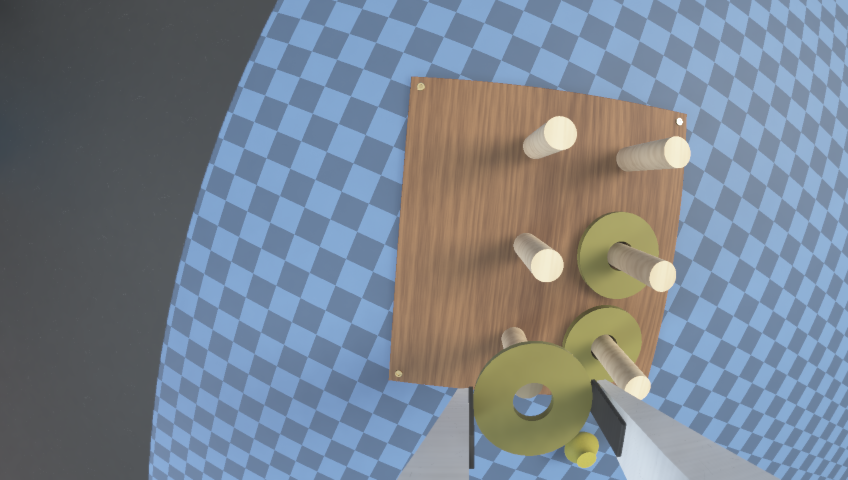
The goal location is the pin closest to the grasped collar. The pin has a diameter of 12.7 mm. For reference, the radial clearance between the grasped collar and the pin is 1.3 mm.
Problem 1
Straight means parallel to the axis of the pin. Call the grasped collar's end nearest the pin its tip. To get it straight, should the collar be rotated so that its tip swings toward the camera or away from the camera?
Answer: Toward the camera

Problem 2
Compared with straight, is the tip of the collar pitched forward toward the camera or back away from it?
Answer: The tip is pitched back away from the camera.

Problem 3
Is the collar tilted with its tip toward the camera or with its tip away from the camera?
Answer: It's tilted 11° with its tip away from the camera.
